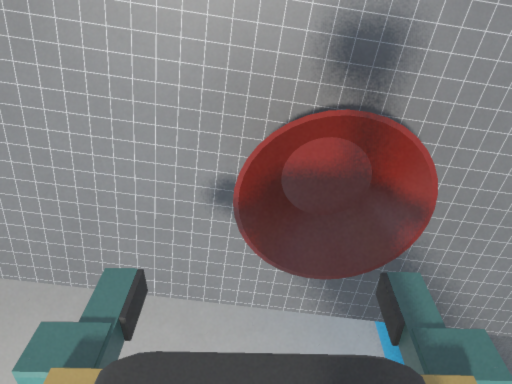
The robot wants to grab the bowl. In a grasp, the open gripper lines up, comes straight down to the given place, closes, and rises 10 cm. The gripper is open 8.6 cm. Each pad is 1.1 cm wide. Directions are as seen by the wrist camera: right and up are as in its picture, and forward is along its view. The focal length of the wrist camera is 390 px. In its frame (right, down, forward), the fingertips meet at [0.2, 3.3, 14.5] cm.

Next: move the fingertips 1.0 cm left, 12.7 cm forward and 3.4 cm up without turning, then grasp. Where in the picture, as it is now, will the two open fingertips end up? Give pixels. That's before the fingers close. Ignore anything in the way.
[183, 190] and [306, 191]

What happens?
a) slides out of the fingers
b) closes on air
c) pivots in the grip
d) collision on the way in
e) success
c

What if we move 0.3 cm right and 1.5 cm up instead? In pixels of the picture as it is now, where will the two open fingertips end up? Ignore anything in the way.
[153, 238] and [384, 241]

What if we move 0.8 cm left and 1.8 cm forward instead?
[138, 269] and [344, 272]
